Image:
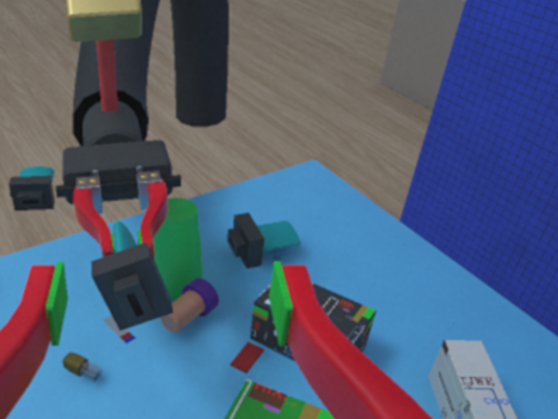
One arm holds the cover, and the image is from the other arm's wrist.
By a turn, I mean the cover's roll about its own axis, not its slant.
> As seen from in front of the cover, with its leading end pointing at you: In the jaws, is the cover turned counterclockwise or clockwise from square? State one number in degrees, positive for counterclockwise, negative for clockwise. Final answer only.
17
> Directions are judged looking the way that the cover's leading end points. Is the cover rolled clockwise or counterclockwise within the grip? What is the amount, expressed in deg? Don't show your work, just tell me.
17° clockwise
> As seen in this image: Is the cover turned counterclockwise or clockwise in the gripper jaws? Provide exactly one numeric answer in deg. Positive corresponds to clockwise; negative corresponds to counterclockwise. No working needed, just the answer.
-17
